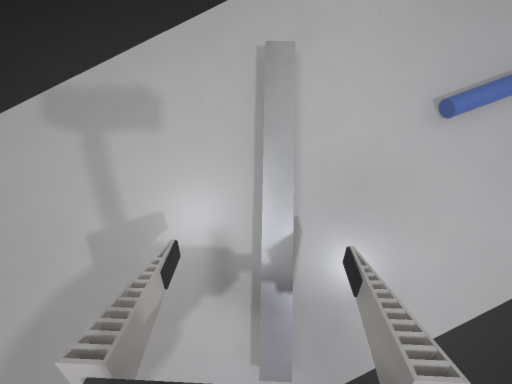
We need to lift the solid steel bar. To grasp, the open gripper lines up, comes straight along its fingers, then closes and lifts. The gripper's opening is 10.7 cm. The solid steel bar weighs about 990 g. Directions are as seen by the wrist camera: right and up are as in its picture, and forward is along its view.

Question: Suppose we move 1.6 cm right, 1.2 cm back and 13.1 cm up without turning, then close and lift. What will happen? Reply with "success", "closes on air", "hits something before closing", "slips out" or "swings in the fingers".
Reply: closes on air

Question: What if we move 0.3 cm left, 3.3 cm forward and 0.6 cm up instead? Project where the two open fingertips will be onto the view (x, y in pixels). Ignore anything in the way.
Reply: (188, 231) and (325, 236)

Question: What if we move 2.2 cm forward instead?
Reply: (188, 241) and (333, 246)
